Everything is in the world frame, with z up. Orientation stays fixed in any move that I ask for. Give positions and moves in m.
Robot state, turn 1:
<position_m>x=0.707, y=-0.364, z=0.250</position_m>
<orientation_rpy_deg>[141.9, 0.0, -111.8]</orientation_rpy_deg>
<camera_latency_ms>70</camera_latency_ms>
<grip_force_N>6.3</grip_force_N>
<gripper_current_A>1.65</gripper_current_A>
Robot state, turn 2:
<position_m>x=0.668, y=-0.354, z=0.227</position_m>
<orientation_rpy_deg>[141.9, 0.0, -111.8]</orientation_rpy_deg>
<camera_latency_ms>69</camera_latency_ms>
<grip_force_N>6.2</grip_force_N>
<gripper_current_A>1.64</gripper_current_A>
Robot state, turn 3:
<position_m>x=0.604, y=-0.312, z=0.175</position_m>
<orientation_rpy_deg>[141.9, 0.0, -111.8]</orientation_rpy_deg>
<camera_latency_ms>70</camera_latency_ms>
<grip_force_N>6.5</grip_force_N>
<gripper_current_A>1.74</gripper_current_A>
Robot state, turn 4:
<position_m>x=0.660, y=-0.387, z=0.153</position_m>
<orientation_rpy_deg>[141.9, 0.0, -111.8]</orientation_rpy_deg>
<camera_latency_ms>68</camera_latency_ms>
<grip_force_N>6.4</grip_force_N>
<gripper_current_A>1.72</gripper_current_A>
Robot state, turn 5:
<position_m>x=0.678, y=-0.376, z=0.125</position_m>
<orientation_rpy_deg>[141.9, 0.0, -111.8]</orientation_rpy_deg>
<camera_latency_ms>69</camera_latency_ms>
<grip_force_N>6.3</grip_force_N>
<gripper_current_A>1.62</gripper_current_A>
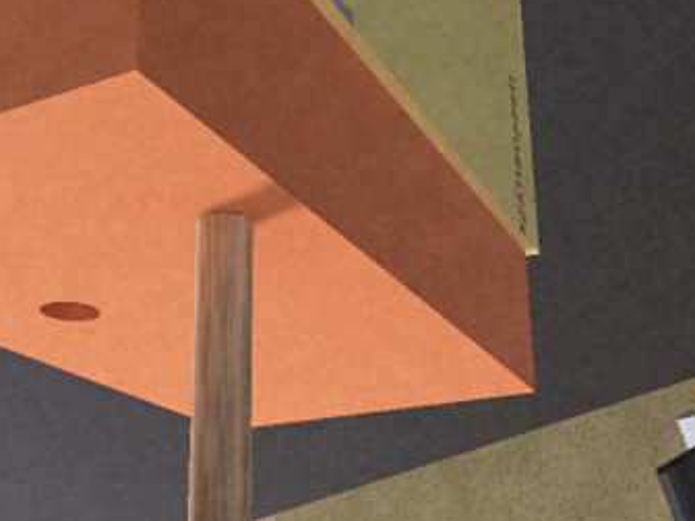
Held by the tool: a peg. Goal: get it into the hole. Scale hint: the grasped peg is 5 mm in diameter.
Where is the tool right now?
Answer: x=0.678, y=-0.376, z=0.125

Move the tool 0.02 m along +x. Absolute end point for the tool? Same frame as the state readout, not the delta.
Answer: x=0.698, y=-0.376, z=0.125

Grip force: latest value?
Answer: 6.3 N
